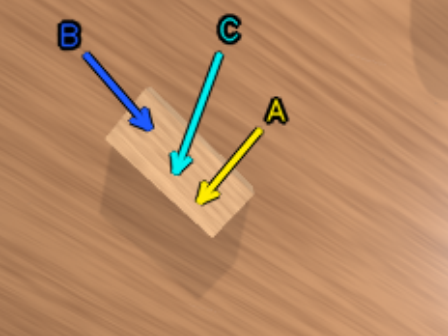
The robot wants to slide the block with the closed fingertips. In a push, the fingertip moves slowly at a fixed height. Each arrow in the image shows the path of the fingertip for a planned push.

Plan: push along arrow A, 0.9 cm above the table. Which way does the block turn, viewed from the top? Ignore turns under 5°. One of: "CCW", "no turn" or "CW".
CW
